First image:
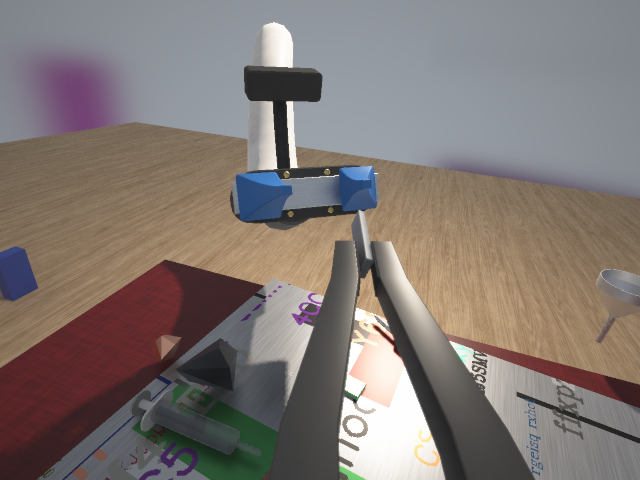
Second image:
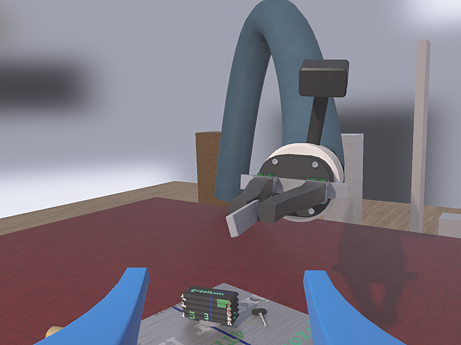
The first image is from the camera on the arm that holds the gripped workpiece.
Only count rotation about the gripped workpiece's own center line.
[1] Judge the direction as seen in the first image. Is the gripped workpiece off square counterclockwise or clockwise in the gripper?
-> Clockwise

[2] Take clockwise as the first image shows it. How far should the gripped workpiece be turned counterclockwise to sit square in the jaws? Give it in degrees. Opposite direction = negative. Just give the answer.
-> +19

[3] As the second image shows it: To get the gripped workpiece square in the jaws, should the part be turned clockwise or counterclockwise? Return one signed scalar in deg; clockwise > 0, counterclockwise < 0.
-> +19

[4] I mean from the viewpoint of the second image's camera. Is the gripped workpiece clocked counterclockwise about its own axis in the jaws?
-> Yes
